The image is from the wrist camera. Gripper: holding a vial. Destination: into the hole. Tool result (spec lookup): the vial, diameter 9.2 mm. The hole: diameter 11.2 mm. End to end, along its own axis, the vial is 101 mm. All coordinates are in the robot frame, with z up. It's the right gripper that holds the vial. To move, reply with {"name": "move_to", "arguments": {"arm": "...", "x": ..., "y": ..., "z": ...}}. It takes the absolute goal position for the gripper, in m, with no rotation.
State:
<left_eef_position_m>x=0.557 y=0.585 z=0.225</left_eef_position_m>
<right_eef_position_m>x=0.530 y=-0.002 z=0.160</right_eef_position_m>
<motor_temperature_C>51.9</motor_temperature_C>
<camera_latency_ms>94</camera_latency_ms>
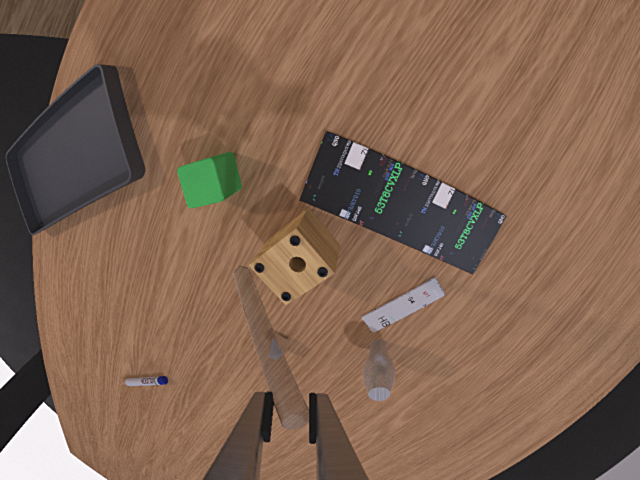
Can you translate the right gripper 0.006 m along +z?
{"name": "move_to", "arguments": {"arm": "right", "x": 0.530, "y": -0.002, "z": 0.166}}

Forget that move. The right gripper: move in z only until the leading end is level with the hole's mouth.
{"name": "move_to", "arguments": {"arm": "right", "x": 0.530, "y": -0.002, "z": 0.126}}
